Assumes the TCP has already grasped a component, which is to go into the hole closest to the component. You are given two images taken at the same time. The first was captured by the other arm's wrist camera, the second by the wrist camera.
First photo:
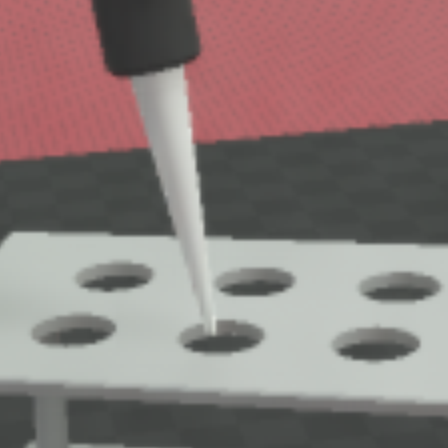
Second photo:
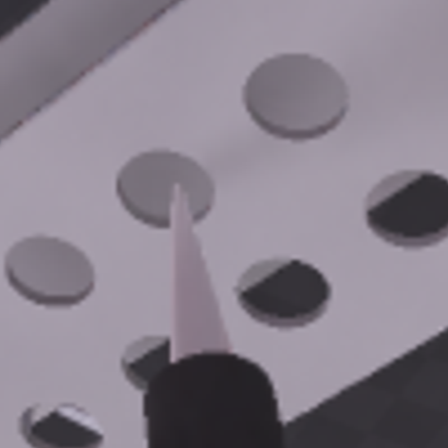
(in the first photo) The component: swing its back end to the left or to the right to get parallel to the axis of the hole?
Right
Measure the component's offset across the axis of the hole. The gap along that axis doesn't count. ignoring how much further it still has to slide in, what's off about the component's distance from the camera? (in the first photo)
it's too far
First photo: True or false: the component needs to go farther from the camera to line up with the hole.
False
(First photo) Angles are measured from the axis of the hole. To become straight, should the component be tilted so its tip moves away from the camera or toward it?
It should be tilted so its tip moves away from the camera.
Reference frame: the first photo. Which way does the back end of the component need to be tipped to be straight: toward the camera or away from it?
The back end needs to be tipped toward the camera.
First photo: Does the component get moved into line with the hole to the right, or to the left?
right
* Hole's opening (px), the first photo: (221, 336)
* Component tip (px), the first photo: (211, 332)
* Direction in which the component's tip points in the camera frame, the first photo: [0.21, 0.94, 0.28]
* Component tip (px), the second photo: (177, 189)
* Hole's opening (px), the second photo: (165, 190)
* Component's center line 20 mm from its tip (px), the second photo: (193, 297)
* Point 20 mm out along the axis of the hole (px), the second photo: (140, 306)
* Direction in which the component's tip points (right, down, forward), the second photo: [-0.18, -0.39, 0.90]
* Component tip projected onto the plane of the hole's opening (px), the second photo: (177, 187)
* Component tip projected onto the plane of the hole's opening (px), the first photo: (211, 334)
